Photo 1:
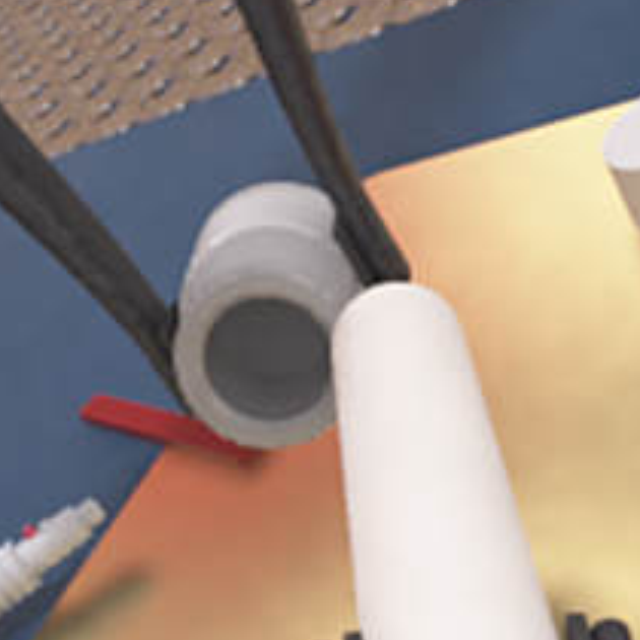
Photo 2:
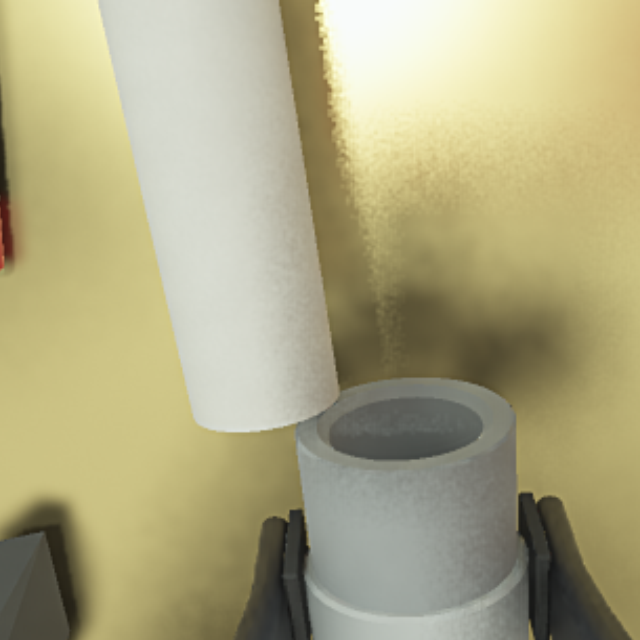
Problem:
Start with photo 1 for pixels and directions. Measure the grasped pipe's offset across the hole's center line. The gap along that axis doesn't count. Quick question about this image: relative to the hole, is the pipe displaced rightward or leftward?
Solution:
It's displaced rightward.

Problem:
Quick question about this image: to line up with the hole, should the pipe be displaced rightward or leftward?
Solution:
It should be displaced leftward.

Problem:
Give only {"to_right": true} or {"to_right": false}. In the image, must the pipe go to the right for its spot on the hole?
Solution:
{"to_right": false}

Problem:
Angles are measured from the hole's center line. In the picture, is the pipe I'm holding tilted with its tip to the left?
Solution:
Yes

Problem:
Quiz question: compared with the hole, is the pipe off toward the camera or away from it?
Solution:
Toward it
